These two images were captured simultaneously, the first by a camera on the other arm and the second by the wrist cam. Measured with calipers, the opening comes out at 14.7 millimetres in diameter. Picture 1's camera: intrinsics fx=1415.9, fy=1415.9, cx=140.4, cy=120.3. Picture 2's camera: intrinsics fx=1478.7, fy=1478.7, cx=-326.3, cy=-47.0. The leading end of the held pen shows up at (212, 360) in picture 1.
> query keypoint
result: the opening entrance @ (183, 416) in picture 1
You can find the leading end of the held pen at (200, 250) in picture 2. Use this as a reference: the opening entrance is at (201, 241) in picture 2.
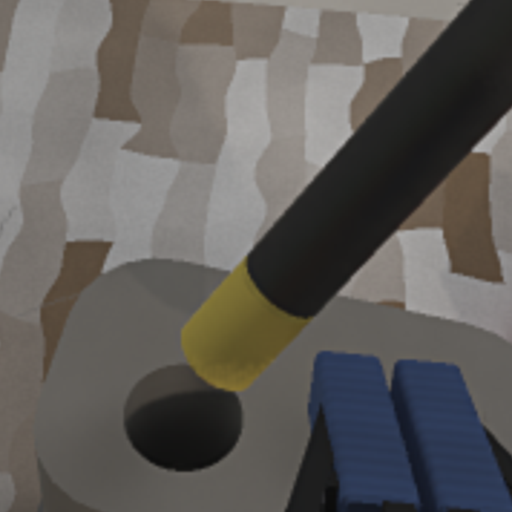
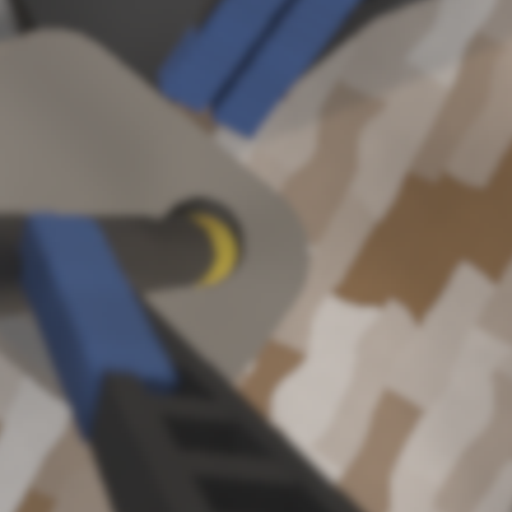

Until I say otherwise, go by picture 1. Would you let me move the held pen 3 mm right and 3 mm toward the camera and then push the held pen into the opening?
No. That move goes the wrong way. Tilt the held pen's back end 31° left and 17° toward the camera, pivoting on its leading end. Shift the held pen 3 mm left and 3 mm toward the camera. Then push it straight in.
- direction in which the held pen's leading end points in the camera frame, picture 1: [-0.53, 0.69, 0.49]
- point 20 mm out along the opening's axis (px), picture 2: (257, 248)
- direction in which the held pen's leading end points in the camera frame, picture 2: [0.51, 0.15, 0.84]
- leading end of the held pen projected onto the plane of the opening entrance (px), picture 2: (177, 246)
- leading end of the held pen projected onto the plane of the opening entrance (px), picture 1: (210, 399)
